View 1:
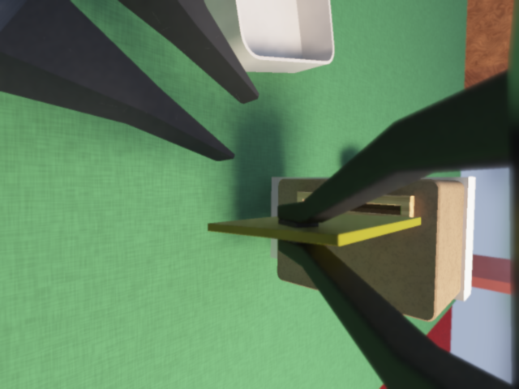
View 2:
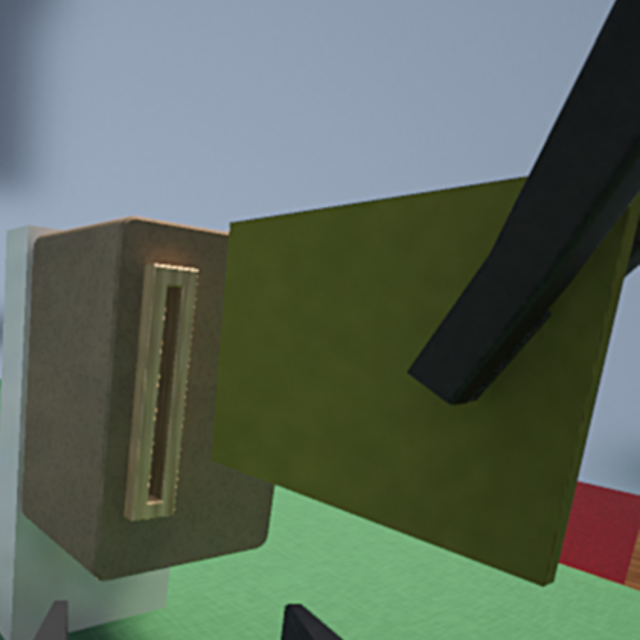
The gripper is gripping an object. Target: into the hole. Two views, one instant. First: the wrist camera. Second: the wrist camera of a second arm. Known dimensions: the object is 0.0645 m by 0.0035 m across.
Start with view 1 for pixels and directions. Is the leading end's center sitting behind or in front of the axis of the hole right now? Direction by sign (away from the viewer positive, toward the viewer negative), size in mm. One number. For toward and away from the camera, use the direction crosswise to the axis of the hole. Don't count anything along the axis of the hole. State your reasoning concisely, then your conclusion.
View 1: leading end at (358, 218), hole at (346, 206)
View 2: leading end at (224, 346), hole at (165, 398)
Let g be the gap along the axis, d the offset away from view 1's camera, and s the offset downward in view 1
s ≈ 7.6 mm
In view 1 it looks -5.9 mm out along the axis: 0.47 g + 0.88 d - 0.03 s = -5.9
In view 2 it looks -17.8 mm across the axis (down is positive): 0.91 d - 0.4 s = -17.8
Solving: g = 18.3 mm, d = -16.2 mm
=> -16.2

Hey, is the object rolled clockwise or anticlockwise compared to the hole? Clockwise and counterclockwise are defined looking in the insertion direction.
Anticlockwise
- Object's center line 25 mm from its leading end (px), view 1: (335, 221)
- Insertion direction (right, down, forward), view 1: [0.68, -0.02, 0.73]
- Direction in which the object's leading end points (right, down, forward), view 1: [0.68, -0.01, 0.73]
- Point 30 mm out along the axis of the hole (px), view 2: (236, 417)
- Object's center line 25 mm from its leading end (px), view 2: (298, 355)
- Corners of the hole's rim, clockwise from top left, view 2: (168, 285), (183, 287), (162, 501), (148, 502)
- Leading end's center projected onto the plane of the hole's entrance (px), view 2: (182, 341)
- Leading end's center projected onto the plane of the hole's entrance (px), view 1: (372, 215)
